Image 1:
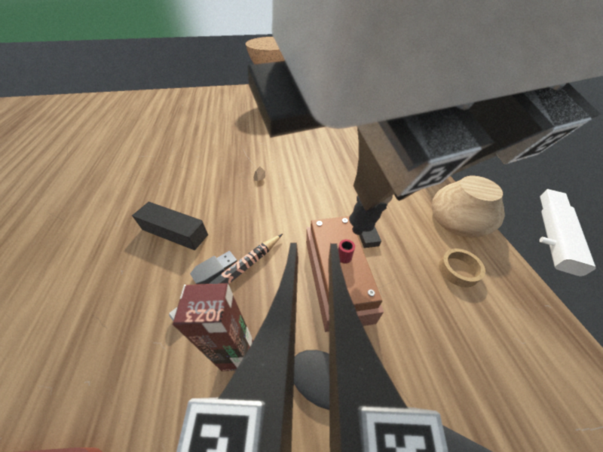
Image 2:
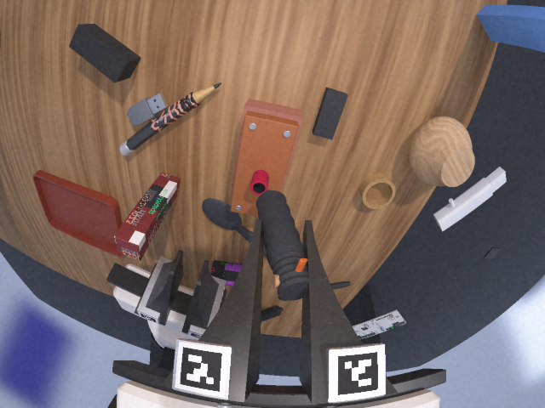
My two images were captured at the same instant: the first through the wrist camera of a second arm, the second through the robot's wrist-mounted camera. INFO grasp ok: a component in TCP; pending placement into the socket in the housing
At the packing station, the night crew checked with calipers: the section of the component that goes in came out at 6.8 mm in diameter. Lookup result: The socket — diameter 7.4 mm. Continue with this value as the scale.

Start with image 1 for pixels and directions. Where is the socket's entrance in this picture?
[347, 245]
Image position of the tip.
[356, 231]
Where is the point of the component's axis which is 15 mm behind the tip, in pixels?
[365, 213]
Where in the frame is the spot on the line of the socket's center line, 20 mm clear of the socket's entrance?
[352, 224]
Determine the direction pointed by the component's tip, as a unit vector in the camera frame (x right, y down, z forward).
[-0.21, 0.70, 0.68]
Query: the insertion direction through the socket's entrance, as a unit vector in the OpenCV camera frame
[0.00, 0.66, 0.75]
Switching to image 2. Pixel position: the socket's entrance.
[258, 188]
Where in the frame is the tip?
[268, 194]
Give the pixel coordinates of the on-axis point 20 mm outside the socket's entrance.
[255, 209]
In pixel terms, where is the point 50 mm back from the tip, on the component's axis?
[289, 266]
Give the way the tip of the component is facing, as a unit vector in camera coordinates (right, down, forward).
[-0.17, -0.60, 0.78]
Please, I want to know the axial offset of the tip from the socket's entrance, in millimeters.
9.1 mm
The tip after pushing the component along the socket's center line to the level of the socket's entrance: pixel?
[269, 185]
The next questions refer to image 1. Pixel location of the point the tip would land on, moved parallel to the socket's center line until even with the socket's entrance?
[354, 240]
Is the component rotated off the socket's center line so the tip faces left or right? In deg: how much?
Left, 10°
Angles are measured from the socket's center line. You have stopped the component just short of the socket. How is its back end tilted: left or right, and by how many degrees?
Right, 10°
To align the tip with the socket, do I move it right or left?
Left
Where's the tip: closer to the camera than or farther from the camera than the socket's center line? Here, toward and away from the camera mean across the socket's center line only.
Farther
